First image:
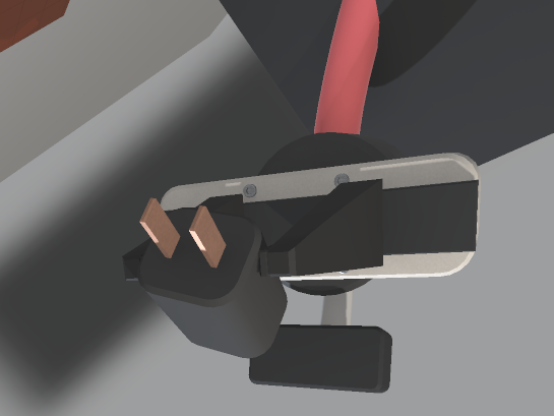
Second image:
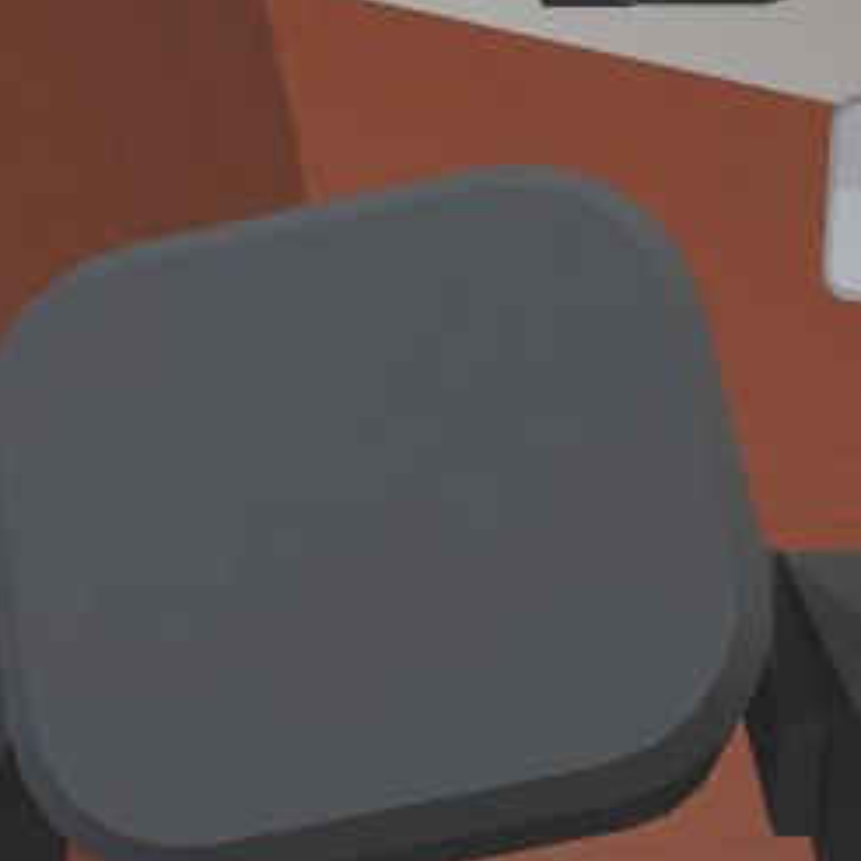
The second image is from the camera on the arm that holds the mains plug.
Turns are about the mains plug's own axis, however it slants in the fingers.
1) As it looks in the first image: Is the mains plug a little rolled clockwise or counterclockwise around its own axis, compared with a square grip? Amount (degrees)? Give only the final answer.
clockwise, 11°
